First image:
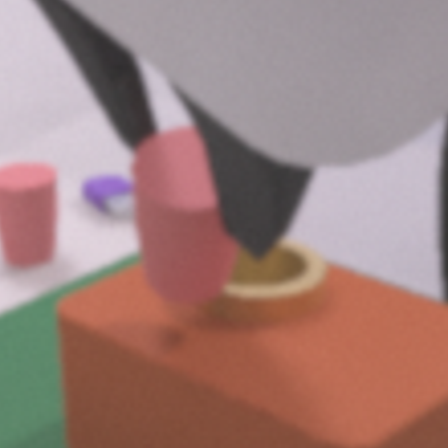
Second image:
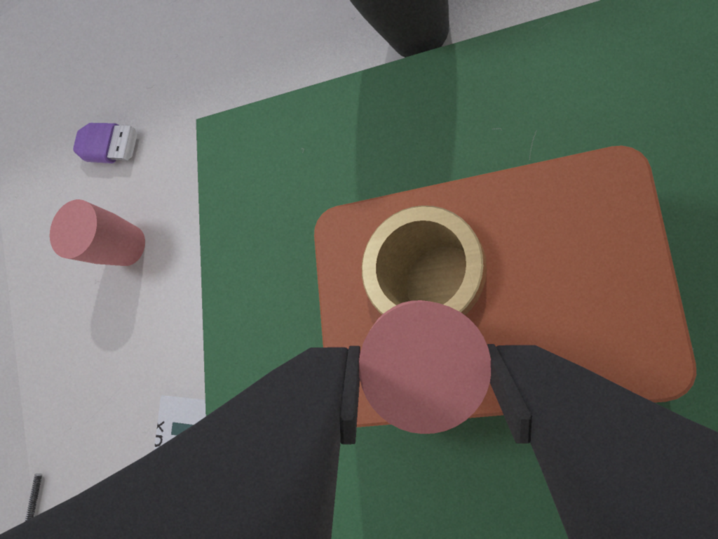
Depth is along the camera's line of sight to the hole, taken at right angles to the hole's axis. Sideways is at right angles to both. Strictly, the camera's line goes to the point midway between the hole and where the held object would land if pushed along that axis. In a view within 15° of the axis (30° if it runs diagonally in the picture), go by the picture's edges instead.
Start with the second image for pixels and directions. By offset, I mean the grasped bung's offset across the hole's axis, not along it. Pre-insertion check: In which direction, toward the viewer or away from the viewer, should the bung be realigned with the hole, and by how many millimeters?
Away from the viewer, 8 mm

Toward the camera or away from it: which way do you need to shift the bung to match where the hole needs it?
Away

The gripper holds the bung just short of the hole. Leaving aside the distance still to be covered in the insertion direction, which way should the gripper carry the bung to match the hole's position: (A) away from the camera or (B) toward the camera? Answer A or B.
A

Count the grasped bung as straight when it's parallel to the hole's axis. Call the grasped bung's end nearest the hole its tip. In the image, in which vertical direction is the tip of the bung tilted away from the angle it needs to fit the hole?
Up

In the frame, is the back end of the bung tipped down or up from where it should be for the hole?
down

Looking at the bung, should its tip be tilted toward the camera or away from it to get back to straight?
toward

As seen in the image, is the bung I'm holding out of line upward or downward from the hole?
downward

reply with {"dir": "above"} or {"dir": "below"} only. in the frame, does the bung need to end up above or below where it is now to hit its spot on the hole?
{"dir": "above"}

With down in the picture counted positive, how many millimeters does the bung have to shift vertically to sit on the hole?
-16 mm
